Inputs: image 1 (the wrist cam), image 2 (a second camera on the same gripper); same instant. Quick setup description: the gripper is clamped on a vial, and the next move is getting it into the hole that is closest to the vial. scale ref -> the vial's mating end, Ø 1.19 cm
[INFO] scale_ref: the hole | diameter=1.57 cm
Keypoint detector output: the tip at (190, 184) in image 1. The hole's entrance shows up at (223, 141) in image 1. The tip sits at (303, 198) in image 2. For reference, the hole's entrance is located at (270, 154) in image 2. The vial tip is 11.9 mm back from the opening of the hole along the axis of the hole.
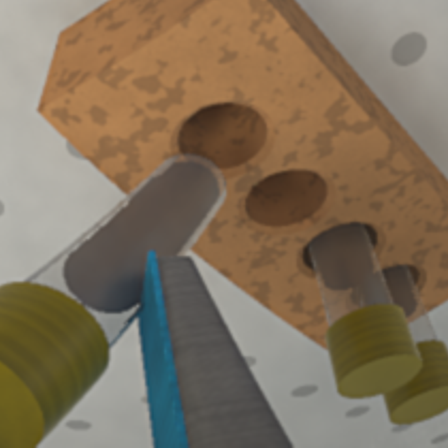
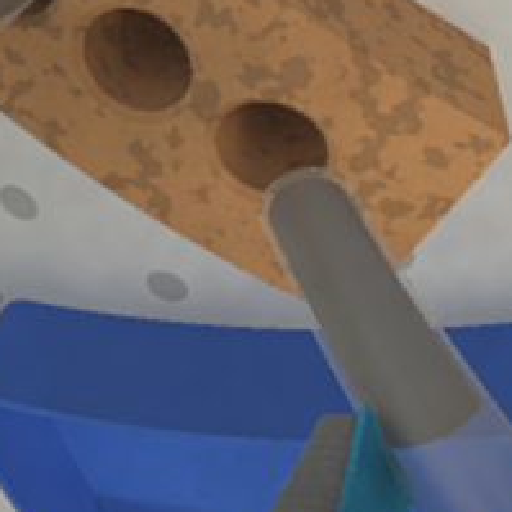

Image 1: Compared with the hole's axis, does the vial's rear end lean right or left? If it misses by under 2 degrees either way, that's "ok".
Left
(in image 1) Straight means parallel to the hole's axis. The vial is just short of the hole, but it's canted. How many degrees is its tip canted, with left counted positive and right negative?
-17°
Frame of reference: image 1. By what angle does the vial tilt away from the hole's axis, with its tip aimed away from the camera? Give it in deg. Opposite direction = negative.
21
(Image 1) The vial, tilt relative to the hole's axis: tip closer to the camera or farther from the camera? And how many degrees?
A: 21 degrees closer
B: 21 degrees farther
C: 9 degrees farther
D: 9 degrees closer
B
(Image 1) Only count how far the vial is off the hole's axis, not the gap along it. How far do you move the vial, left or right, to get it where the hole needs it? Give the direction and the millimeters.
6 mm right
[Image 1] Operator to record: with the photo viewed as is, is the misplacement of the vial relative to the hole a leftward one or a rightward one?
Leftward
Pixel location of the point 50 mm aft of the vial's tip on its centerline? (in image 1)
(30, 348)
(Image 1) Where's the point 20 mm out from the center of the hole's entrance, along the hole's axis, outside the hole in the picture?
(233, 217)
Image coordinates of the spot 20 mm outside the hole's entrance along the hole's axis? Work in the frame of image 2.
(246, 245)
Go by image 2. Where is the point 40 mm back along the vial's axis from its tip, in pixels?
(468, 472)
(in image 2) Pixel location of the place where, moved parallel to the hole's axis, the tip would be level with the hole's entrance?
(312, 147)
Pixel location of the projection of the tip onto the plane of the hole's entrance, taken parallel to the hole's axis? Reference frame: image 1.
(188, 142)
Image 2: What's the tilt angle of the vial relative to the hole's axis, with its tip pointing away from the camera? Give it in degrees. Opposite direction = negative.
-5
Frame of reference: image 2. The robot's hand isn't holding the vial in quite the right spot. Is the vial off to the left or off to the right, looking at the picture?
It's off to the right.
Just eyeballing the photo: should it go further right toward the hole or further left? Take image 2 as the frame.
It should go further left.
